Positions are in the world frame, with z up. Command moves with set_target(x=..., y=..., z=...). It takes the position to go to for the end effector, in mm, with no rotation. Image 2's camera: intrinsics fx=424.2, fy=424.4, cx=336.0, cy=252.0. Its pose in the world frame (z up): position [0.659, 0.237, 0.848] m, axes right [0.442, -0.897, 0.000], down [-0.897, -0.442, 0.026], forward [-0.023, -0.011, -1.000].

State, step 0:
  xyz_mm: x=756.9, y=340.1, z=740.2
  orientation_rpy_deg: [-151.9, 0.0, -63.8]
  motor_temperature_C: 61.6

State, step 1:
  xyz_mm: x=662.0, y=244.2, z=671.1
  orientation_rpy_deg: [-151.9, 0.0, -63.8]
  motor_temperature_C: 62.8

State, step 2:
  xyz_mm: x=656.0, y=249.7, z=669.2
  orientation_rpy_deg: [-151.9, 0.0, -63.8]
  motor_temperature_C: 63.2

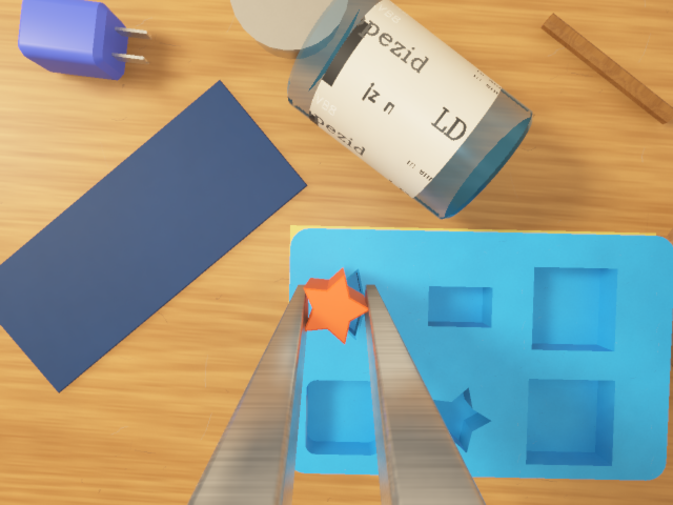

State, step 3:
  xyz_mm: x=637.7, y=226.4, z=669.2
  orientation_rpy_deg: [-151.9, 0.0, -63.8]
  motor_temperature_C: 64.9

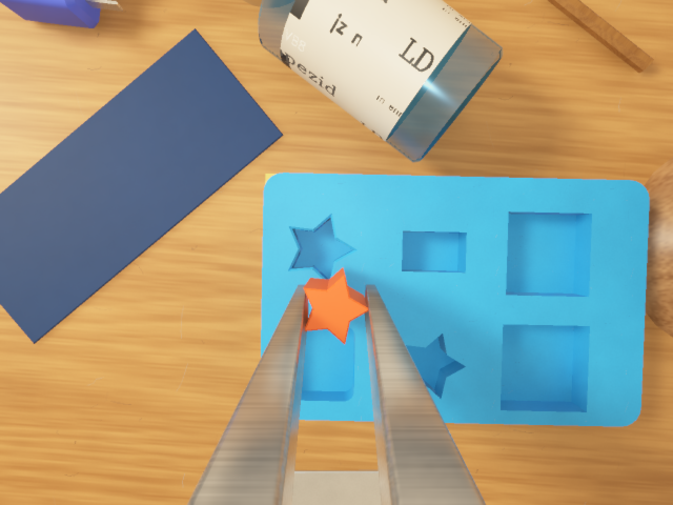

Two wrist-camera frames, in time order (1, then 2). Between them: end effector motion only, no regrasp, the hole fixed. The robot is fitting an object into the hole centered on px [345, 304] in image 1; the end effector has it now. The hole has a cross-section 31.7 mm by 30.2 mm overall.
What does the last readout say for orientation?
[-151.9, 0.0, -63.8]

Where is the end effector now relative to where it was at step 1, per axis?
x=-24.3, y=-17.8, z=-1.9
